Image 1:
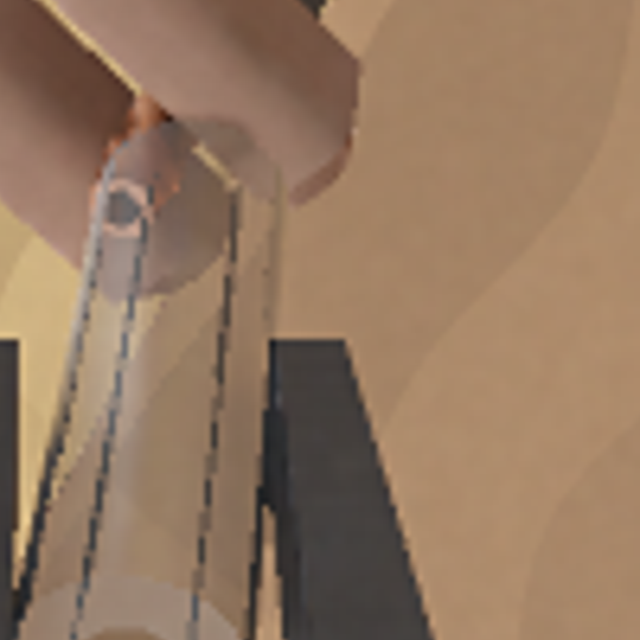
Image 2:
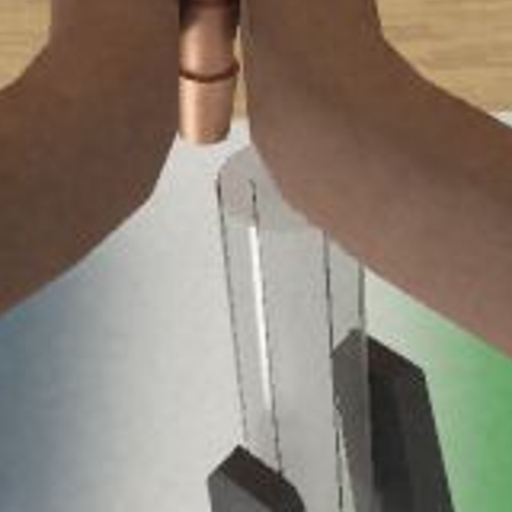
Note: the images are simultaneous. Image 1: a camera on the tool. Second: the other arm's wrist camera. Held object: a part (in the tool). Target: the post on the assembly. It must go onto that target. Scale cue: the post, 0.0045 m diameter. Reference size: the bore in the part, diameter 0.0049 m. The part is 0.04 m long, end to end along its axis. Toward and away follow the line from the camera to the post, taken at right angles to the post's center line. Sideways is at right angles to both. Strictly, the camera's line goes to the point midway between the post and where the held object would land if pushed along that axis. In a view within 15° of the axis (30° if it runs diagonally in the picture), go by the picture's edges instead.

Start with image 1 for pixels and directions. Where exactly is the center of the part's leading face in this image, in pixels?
[193, 202]
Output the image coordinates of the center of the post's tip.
[121, 208]
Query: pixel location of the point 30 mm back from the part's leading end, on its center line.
[147, 534]
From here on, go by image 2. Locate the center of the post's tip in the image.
[203, 130]
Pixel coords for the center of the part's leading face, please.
[287, 179]
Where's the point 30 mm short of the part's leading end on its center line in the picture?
[309, 464]
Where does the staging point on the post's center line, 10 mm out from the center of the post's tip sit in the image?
[199, 251]
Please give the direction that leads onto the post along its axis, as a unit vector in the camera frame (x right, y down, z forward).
[0.01, -0.88, -0.47]
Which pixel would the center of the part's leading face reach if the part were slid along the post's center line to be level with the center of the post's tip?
[290, 123]
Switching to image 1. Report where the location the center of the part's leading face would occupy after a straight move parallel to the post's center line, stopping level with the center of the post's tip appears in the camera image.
[212, 163]
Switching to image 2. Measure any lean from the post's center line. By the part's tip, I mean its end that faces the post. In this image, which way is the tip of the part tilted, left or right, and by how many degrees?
Left, 6 degrees
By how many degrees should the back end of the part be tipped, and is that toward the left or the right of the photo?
6°, toward the left.
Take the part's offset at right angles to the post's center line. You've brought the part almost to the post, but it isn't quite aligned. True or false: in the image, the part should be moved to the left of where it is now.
True
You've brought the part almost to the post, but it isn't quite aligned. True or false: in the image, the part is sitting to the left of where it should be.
False
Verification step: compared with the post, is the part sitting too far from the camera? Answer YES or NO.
YES
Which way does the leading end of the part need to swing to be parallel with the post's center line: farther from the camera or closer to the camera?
farther
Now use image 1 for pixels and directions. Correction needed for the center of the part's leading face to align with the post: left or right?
left
